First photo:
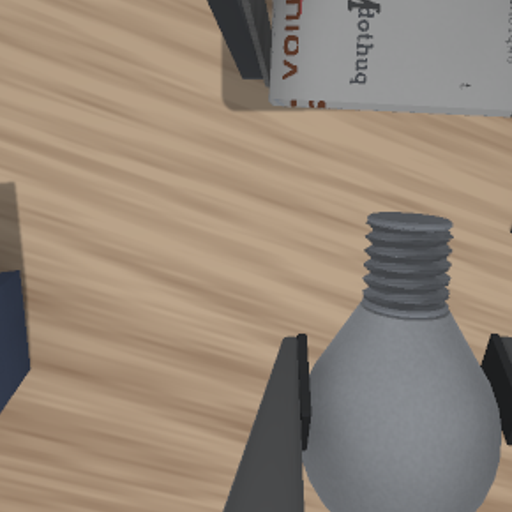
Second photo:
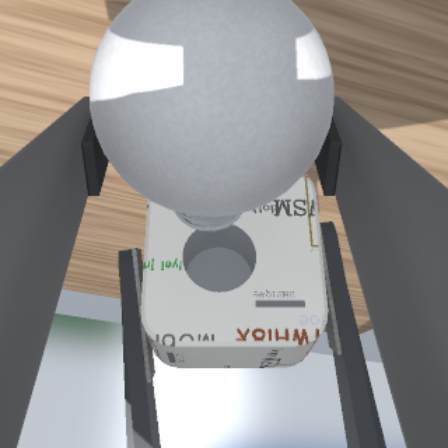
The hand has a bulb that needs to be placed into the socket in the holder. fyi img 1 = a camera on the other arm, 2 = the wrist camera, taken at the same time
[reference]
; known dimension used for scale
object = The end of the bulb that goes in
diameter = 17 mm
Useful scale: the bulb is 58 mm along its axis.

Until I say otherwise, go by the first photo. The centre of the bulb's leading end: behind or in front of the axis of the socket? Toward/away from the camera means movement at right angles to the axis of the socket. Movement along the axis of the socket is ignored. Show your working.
The first photo: leading end at (410,217), socket at (410,112)
The second photo: leading end at (208,196), socket at (219,255)
Let g be the gap along the axis, d the offset away from the first photo's camera, and s the offset to the right in the first photo
s ≈ 1.0 mm
In the first photo it looks 20.1 mm out along the axis: 1.0 g = 20.1
In the second photo it looks 12.6 mm out along the axis: 0.35 g + 0.9 d - 0.27 s = 12.6
Solving: g = 20.1 mm, d = 6.5 mm
Answer: behind
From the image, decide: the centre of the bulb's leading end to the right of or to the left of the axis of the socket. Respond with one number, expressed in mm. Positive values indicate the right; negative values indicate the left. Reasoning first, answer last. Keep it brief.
Leading end at (410,217), socket at (410,112)
Gap along the axis ≈ 20.1 mm
Pushed straight in, it lands at (415,112)
Its miss has a component of 5.3 px to the right
Scale that way ≈ 5.43 px/mm
Offset = 5.3 / 5.43 = 1.0 mm
Answer: 1.0
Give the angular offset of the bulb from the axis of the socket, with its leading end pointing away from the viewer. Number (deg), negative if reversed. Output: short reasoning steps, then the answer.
If it were straight, the bulb would be seen about 100° from end-on
It's seen about 97° from end-on
Its back end leans 100 - 97 = 3° toward the viewer, so its leading end points away from the viewer
Answer: 3
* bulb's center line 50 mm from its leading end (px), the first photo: (394,481)
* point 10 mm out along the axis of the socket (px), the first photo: (407,167)
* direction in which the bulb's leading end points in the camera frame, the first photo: [0.06, -1.00, 0.02]
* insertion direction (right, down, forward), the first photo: [0.05, -1.00, -0.02]
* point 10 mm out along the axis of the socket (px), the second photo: (219,240)
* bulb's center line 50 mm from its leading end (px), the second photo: (213,53)
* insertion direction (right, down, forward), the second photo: [-0.01, 0.51, 0.86]
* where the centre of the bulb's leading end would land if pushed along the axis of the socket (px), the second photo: (208,233)
